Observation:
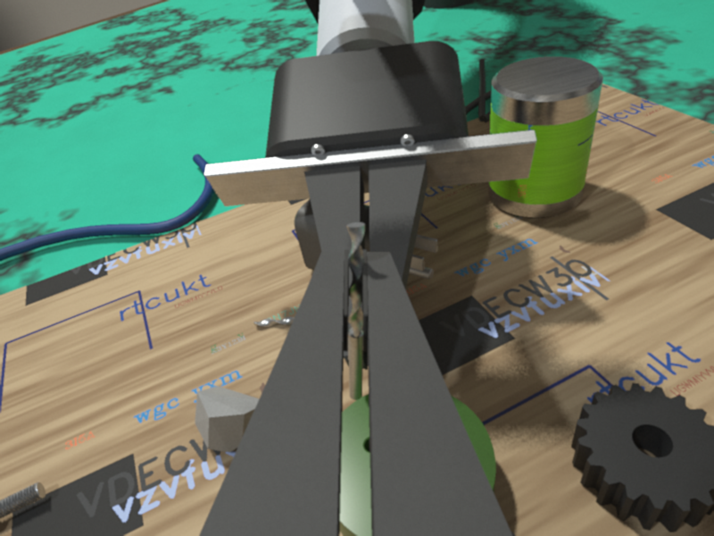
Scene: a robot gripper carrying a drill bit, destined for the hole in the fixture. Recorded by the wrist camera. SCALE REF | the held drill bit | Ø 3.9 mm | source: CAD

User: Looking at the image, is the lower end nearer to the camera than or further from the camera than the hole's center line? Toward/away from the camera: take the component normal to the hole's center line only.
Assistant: further
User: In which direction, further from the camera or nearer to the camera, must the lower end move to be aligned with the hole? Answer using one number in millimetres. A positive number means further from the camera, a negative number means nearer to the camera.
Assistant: -4.1
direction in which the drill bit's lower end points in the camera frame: [0.00, 0.75, 0.66]
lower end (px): (355, 395)
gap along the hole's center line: 21.4 mm
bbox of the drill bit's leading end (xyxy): [349, 389, 362, 400]
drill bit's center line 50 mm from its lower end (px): (355, 265)
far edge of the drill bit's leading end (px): (354, 389)
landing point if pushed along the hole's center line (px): (365, 434)
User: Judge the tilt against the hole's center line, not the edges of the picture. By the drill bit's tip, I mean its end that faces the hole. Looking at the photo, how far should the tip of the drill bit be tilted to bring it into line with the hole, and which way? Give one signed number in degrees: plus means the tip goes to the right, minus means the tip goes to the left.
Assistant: 8°
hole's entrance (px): (372, 444)
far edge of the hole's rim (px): (370, 437)
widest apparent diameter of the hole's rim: 17 px
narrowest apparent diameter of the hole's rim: 15 px
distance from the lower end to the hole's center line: 4.4 mm
